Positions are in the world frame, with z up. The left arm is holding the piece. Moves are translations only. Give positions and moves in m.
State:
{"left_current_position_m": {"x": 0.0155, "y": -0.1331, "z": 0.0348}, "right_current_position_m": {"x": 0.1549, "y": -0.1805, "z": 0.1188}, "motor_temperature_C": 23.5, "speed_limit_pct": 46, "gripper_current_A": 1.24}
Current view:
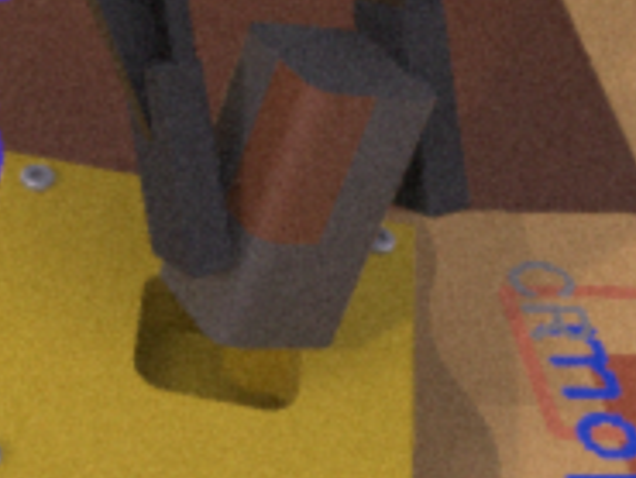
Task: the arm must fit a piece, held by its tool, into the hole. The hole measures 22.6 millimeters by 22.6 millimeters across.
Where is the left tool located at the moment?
{"x": 0.0155, "y": -0.1331, "z": 0.0348}
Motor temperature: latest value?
23.5 C
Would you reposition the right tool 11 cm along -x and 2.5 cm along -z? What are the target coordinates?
{"x": 0.0449, "y": -0.1805, "z": 0.0938}
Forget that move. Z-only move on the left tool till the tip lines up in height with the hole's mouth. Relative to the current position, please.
{"x": 0.0000, "y": 0.0000, "z": -0.0048}
